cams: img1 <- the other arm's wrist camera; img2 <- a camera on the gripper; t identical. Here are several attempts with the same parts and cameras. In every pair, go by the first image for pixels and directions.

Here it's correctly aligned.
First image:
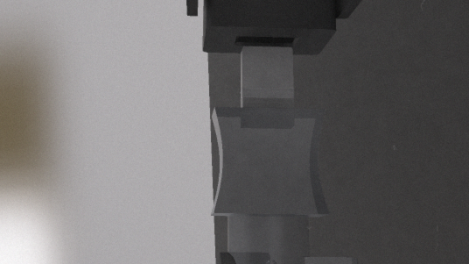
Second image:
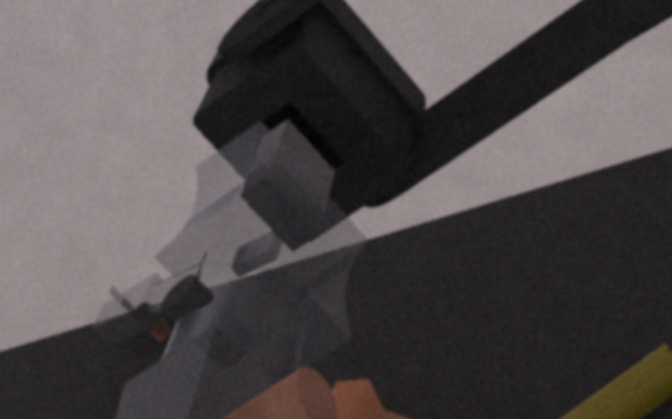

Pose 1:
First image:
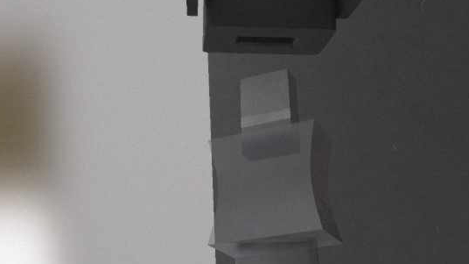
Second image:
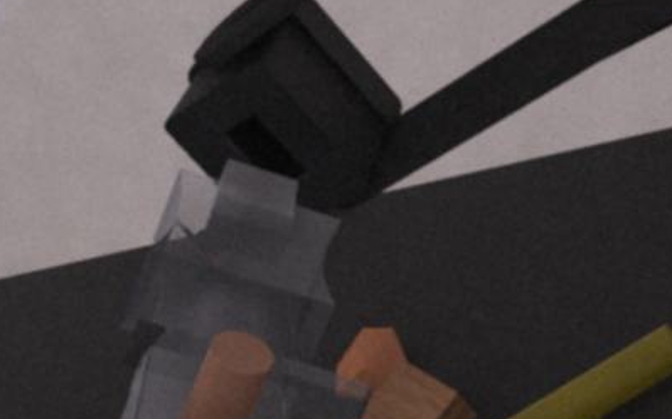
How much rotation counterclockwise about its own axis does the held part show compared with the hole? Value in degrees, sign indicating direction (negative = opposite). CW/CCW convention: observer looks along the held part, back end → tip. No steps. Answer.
30

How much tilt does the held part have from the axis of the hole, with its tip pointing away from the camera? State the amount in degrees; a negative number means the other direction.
14

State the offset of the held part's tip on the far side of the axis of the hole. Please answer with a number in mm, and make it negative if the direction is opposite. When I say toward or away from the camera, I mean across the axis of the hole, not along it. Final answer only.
-1.8

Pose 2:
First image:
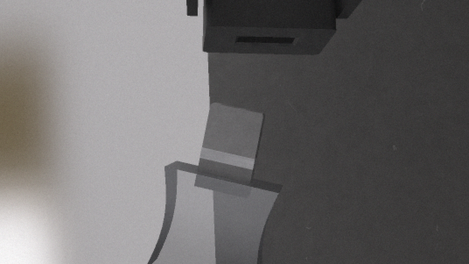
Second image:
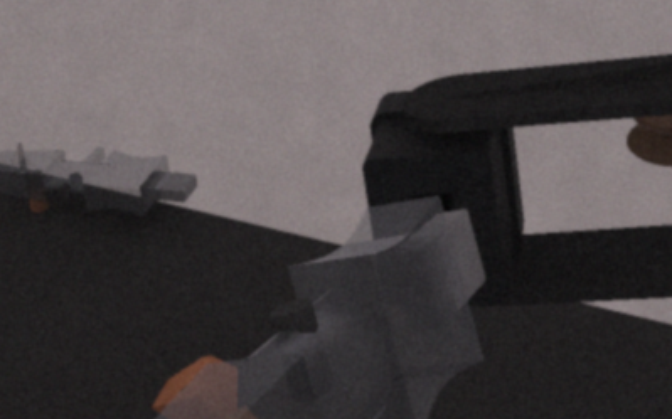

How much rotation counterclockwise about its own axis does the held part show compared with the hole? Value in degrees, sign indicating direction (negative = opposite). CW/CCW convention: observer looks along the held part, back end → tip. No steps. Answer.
12

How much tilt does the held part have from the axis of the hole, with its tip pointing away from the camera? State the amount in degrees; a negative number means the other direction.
-14

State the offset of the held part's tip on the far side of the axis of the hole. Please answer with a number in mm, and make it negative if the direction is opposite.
-7.8

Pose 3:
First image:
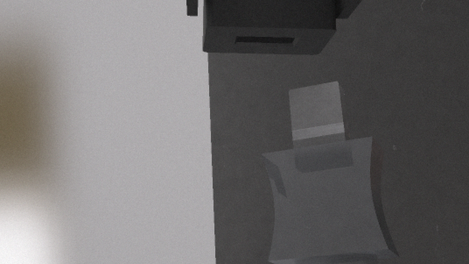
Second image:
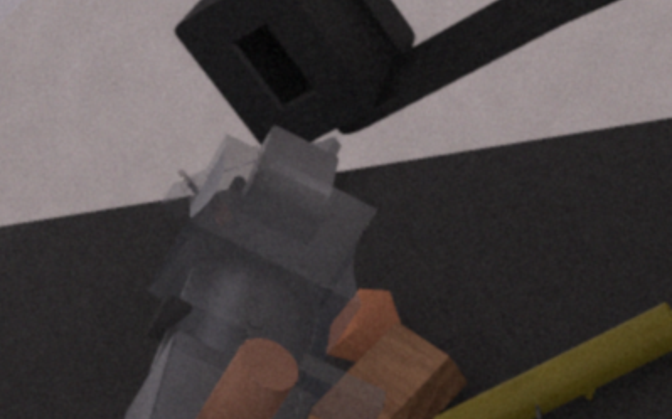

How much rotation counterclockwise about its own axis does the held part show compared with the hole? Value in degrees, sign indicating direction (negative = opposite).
26

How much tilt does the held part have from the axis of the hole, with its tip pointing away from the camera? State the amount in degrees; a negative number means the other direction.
9
